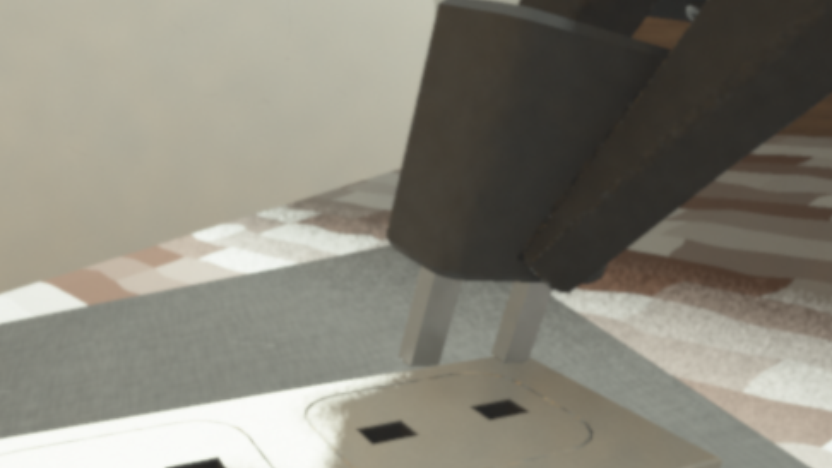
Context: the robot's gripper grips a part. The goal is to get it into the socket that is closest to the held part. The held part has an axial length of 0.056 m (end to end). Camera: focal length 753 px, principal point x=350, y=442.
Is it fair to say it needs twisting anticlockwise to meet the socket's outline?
No
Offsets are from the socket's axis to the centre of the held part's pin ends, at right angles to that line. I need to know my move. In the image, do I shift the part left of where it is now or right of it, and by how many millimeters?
Left of it, 2.6 mm
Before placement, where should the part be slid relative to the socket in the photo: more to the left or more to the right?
It should be slid more to the left.
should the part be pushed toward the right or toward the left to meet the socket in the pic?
toward the left
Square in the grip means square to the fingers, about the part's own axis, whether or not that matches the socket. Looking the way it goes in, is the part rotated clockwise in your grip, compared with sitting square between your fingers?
No
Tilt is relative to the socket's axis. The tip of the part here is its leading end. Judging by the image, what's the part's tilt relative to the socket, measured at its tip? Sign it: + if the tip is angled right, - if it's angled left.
-11.0°
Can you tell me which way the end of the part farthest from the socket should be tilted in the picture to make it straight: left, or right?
Left
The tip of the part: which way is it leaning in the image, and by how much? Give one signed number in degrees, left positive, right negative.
11.0°
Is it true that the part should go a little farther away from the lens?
No
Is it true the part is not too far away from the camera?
No
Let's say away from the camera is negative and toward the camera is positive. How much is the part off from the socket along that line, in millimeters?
-18.2 mm
